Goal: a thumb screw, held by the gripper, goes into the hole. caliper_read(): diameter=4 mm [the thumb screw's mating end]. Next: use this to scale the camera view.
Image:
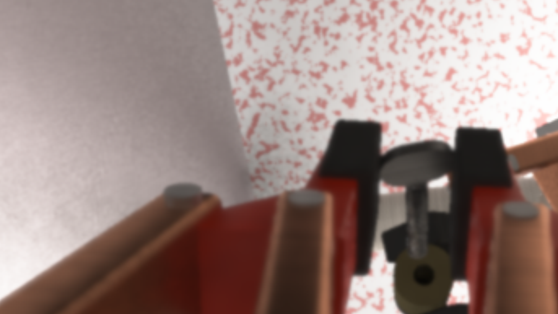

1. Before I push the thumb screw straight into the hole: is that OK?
Not yet. Tilt the thumb screw's rear end 18° down in the image, pivoting on its tip. Move the thumb screw 0.18 cm right. Then push it straight in.
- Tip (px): (417, 250)
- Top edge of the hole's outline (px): (424, 263)
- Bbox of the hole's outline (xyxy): [413, 264, 434, 285]
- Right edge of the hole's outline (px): (434, 274)
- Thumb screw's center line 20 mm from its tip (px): (416, 190)
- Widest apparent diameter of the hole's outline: 22 px
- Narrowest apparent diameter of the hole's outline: 21 px
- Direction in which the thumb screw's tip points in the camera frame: [-0.01, 0.58, 0.81]
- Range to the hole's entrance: 18.8 cm
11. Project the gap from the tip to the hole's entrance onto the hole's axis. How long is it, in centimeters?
Unclear from nearly end-on: about 1.80 to 3.80 cm. A look from the side would settle it.
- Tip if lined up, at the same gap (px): (427, 250)
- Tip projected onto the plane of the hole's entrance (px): (415, 274)
